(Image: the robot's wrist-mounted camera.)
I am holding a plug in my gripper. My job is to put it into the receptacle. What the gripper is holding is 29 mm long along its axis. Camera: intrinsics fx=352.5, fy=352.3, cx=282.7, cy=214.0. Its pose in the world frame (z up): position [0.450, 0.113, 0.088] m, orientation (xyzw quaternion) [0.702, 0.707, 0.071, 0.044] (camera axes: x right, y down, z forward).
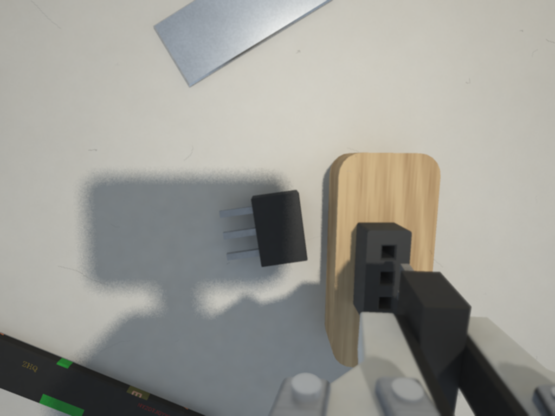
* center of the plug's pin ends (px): (401, 294)
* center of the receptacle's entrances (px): (387, 278)
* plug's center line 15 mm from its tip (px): (418, 324)
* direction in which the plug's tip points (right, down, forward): [0.06, -0.25, 0.97]
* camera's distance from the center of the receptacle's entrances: 11.2 cm
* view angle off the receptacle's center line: 27°
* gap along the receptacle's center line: 8 mm
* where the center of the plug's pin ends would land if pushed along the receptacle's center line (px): (391, 284)
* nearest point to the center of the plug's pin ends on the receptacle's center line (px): (396, 288)
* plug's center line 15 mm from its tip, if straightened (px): (425, 319)
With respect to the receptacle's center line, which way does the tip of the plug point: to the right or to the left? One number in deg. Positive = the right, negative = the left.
+6
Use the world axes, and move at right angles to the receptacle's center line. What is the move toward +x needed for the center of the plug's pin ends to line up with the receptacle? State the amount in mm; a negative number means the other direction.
-2
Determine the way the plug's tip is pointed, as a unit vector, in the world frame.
[-0.09, 0.10, -0.99]
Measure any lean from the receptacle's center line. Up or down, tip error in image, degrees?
Up 5°
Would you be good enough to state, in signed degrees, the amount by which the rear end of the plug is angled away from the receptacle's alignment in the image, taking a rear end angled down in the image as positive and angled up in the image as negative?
+5°
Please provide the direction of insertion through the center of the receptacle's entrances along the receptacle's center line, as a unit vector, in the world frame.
[0.00, 0.00, -1.00]
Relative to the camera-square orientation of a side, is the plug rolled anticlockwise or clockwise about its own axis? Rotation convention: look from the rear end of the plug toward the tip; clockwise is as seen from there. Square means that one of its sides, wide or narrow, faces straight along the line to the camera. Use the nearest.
clockwise
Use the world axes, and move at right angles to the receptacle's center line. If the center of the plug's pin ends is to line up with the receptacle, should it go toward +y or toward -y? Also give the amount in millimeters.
-y, 1 mm
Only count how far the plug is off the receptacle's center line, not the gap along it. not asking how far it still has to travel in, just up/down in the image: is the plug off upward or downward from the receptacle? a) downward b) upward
a
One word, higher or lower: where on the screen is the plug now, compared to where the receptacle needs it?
lower
